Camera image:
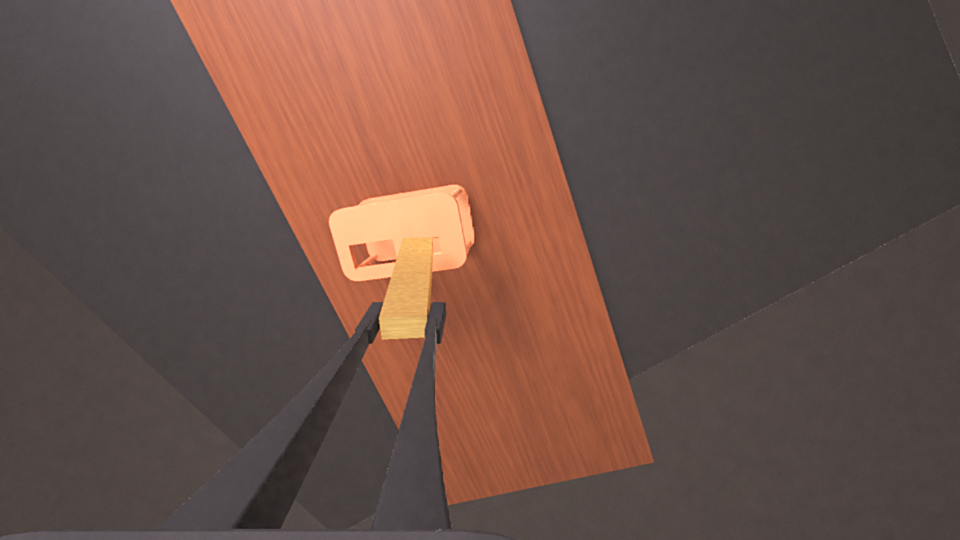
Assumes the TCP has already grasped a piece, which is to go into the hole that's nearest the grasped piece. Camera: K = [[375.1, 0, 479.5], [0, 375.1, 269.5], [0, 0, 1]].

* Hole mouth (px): x=425, y=247
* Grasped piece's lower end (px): x=418, y=245
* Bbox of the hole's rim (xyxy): [410, 237, 441, 256]
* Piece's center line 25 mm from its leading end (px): x=416, y=257
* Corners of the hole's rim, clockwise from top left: x=410, y=241, x=437, y=237, x=441, y=252, x=414, y=256
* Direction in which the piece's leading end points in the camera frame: [-0.09, -0.40, 0.91]
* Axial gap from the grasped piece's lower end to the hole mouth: 16 mm
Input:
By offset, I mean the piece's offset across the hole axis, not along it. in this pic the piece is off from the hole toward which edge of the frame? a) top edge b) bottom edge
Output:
a
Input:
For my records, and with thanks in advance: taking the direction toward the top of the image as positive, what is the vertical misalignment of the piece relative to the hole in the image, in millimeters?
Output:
+6 mm
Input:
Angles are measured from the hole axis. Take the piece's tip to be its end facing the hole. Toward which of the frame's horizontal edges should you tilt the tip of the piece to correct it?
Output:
Toward the bottom edge
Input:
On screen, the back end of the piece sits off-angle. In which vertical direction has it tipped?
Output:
Down
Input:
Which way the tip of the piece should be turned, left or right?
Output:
It should be turned to the right.
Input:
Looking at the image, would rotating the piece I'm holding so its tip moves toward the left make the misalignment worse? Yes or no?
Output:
Yes
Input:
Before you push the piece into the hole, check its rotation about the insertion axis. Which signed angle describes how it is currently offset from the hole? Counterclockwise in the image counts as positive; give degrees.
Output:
-10°
